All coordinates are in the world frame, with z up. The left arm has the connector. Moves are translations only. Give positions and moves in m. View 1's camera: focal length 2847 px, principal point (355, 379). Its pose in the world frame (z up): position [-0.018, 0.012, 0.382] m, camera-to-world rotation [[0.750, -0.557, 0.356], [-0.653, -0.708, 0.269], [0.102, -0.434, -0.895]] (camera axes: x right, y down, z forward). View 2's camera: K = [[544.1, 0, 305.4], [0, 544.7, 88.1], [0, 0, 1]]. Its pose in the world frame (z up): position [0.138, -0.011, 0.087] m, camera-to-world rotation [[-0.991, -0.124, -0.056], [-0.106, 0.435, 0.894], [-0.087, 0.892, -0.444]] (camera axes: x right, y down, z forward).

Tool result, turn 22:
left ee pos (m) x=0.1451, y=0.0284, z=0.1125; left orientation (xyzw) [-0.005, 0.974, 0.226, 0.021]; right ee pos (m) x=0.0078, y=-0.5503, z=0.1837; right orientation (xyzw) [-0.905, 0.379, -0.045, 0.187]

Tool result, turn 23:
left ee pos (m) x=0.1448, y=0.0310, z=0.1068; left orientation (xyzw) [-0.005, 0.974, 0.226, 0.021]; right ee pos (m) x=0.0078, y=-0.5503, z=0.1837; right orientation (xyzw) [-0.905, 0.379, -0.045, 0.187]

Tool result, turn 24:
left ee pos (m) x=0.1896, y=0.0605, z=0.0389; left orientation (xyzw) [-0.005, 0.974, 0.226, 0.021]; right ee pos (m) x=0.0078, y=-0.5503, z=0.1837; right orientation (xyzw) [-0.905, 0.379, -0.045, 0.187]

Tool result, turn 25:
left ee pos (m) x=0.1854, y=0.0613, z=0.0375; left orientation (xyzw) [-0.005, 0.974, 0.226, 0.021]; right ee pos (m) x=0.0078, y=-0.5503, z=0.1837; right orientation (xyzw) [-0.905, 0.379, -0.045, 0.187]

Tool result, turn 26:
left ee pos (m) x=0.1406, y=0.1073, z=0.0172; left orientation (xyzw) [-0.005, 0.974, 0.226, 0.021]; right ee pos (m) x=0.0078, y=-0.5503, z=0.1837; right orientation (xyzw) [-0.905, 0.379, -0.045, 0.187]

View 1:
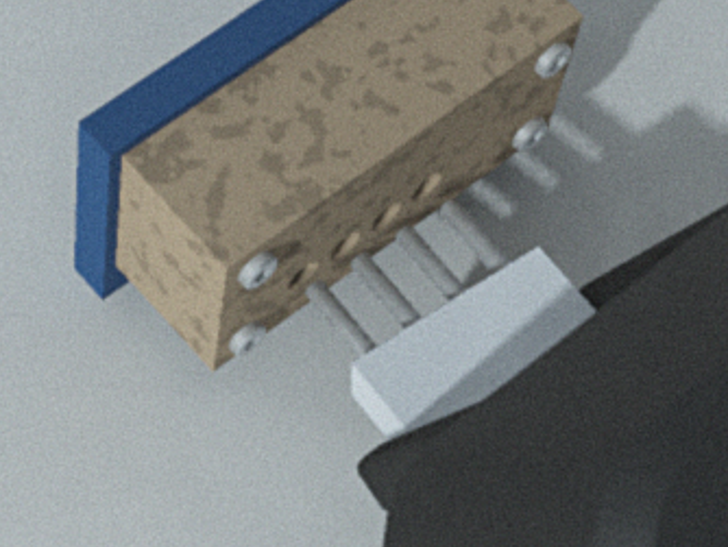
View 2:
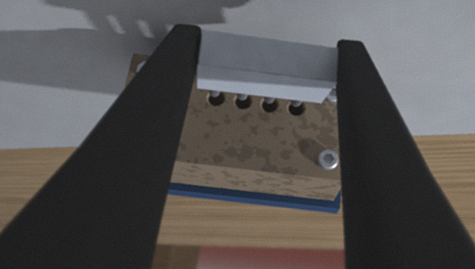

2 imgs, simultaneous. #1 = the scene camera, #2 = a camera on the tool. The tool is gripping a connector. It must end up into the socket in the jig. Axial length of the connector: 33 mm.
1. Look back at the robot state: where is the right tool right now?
x=0.0078, y=-0.5503, z=0.1837

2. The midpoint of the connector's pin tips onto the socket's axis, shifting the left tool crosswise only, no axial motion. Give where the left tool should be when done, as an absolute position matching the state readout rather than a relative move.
x=0.1402, y=0.1073, z=0.0176
